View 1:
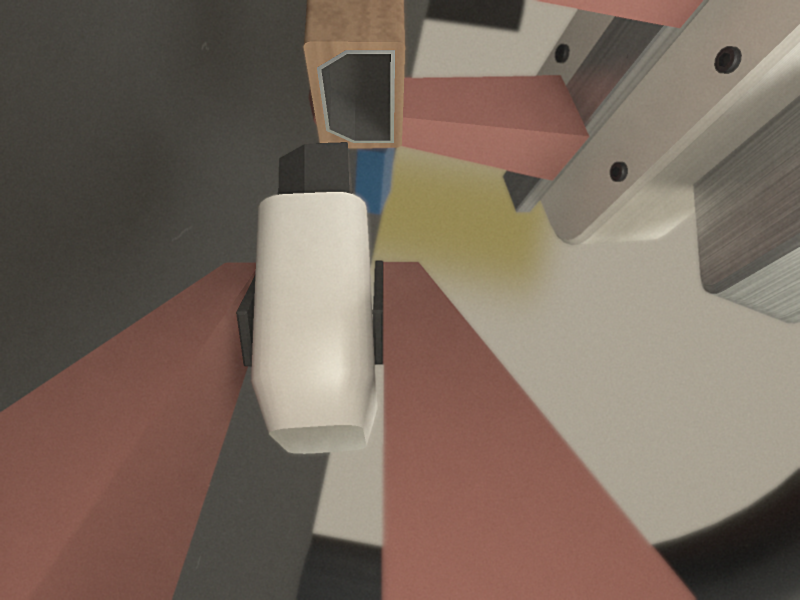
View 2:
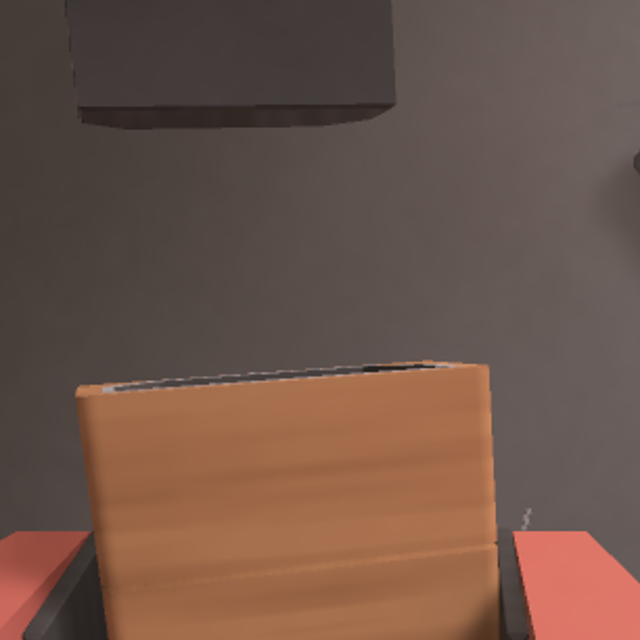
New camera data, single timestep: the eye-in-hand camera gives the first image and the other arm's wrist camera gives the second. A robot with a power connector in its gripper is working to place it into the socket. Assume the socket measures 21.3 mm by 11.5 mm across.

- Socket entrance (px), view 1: (358, 101)
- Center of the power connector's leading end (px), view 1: (319, 183)
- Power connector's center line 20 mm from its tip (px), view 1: (320, 292)
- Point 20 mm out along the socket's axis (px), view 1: (356, 196)
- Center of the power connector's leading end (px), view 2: (233, 119)
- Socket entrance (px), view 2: (274, 376)
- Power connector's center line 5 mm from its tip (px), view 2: (226, 39)
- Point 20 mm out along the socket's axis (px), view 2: (244, 54)
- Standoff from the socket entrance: 17 mm
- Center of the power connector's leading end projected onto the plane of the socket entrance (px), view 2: (258, 374)
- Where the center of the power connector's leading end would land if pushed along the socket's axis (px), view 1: (323, 102)
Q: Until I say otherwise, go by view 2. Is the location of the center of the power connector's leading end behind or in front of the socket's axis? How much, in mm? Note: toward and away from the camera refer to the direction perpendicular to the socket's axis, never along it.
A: 6 mm behind
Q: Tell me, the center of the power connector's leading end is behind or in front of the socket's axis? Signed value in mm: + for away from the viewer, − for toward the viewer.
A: 6
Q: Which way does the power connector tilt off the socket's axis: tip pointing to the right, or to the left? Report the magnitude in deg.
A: 1° left
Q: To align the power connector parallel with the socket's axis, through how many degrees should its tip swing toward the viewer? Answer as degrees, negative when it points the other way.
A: 3
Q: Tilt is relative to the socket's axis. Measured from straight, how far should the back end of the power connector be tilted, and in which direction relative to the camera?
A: 3°, away from the camera
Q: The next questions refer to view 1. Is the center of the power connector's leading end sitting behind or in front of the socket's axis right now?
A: Behind
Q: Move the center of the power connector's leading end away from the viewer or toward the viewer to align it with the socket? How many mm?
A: 1 mm toward
